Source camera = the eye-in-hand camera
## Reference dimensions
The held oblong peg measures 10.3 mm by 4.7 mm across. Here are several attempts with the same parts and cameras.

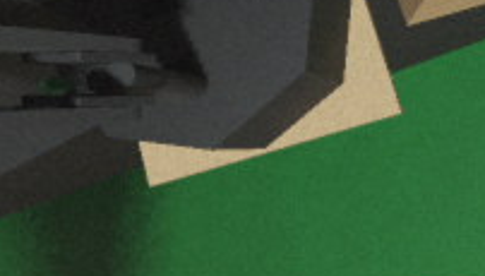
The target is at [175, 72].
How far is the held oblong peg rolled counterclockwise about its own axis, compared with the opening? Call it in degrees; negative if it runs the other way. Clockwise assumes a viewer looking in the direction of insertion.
-6.9
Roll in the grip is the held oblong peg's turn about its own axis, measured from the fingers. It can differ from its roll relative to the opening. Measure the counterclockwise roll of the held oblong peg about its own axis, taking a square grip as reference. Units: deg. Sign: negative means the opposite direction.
11.0
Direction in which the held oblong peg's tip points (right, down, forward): [0.40, 0.07, 0.91]
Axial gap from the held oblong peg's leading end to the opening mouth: 3 mm

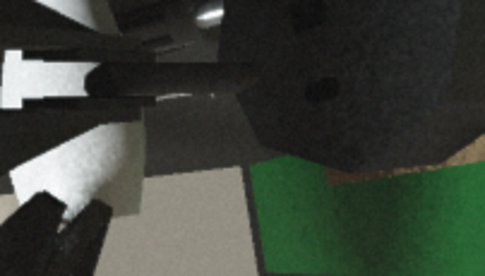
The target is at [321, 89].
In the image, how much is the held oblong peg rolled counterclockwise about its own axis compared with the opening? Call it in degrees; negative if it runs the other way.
4.5
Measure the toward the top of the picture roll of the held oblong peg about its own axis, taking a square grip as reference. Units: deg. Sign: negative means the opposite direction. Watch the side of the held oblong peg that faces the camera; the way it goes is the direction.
18.3
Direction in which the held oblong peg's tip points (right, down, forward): [0.81, -0.01, 0.58]
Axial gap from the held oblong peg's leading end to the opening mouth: 23 mm

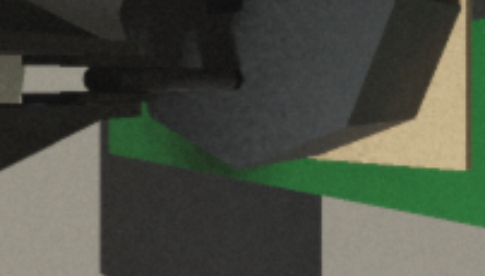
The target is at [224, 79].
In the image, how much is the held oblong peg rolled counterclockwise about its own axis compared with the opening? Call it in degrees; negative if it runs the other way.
0.0
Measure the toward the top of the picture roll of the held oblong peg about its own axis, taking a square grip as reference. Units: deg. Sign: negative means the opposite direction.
0.0
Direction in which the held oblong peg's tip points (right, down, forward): [0.63, 0.00, 0.77]
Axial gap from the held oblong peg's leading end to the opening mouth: 2 mm

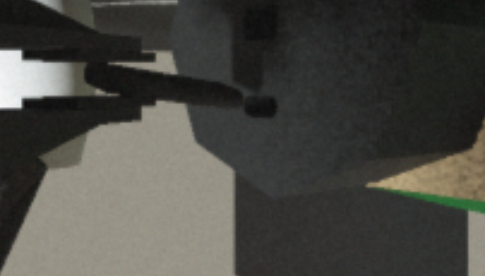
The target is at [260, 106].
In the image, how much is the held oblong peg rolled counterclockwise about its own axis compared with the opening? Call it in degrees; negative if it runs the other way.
-16.1
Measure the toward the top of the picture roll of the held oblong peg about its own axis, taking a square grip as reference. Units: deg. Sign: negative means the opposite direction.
-16.5
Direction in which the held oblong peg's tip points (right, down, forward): [0.69, 0.11, 0.71]
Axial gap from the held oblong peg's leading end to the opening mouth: 7 mm

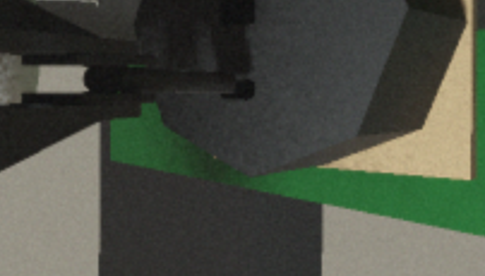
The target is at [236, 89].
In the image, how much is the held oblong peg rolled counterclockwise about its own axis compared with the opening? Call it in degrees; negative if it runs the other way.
0.0
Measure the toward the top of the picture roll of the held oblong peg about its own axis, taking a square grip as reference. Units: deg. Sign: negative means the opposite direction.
0.0
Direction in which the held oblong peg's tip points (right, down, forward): [0.63, 0.03, 0.77]
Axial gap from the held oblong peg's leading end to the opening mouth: 8 mm

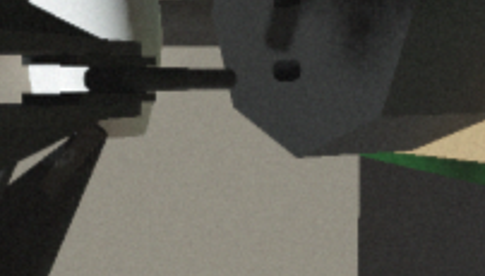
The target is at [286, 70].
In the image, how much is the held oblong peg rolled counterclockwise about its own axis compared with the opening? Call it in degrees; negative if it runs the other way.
0.0
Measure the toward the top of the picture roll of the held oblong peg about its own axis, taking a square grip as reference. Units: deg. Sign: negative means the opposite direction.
0.0
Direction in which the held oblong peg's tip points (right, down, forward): [0.63, 0.00, 0.77]
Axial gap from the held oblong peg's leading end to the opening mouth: 18 mm

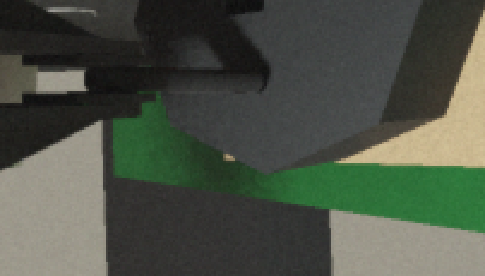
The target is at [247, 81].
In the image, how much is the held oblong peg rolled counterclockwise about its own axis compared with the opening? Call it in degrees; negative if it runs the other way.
-2.7
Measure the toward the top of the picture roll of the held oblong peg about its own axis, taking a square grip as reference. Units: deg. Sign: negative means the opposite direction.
0.1
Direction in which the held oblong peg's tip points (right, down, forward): [0.83, 0.01, 0.55]
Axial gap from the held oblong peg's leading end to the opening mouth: 3 mm

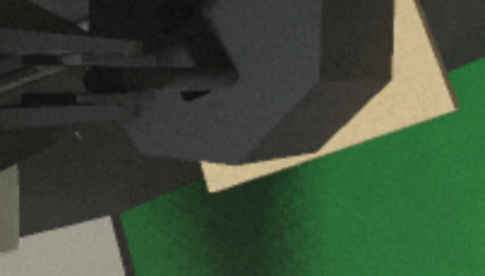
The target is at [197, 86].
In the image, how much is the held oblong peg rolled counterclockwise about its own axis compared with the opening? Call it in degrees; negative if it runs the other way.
-18.0
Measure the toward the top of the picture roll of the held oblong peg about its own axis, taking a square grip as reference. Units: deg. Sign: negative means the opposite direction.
2.6
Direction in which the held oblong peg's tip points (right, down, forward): [0.63, 0.00, 0.77]
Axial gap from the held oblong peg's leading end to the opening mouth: 1 mm
